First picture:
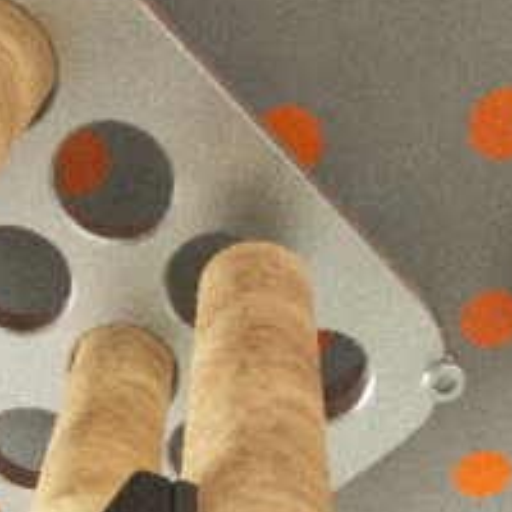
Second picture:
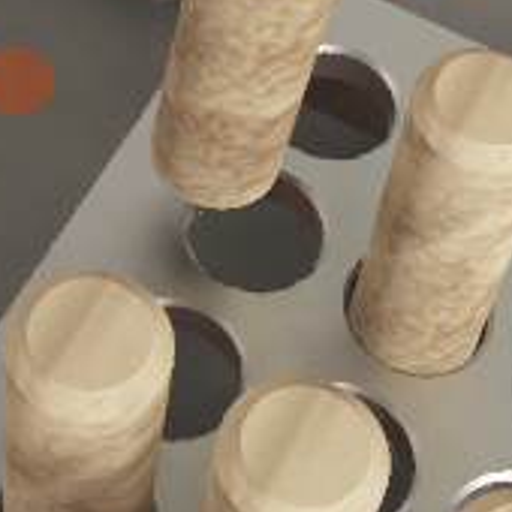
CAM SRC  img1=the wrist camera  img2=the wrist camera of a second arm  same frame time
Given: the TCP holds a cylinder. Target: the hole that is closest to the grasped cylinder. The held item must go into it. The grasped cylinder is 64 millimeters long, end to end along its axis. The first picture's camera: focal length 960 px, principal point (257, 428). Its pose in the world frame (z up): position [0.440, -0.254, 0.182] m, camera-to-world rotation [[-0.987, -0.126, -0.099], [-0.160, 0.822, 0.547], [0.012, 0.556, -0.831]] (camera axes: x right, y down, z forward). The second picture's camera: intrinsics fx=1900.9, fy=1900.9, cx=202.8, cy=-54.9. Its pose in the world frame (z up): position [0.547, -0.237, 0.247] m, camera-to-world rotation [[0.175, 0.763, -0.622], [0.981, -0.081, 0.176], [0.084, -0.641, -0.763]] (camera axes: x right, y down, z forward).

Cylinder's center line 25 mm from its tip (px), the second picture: (248, 30)
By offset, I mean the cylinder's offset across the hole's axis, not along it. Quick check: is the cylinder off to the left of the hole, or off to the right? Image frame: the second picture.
It's off to the left.
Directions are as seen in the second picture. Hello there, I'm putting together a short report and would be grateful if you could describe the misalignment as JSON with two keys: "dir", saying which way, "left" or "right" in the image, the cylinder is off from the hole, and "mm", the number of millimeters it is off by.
{"dir": "left", "mm": 6.3}
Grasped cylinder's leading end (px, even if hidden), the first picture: (256, 285)
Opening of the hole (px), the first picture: (221, 288)
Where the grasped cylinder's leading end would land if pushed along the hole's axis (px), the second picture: (206, 202)
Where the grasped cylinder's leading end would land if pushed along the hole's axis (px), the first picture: (255, 259)
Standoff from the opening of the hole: 8.6 mm
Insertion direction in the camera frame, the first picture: [-0.01, -0.56, 0.83]
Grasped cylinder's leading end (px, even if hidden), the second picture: (212, 162)
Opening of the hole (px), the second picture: (255, 226)
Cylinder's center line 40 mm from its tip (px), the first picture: (255, 477)
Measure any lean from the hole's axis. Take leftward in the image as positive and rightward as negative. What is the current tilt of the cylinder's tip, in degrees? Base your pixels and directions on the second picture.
4°
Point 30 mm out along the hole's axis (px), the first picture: (217, 397)
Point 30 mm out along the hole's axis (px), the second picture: (285, 77)
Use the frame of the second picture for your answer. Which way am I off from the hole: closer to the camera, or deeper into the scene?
Deeper into the scene.
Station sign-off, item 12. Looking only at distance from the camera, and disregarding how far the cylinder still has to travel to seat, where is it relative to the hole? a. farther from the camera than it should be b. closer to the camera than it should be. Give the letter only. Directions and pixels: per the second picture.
a
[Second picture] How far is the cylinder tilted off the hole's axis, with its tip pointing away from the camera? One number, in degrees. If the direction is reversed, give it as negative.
-1
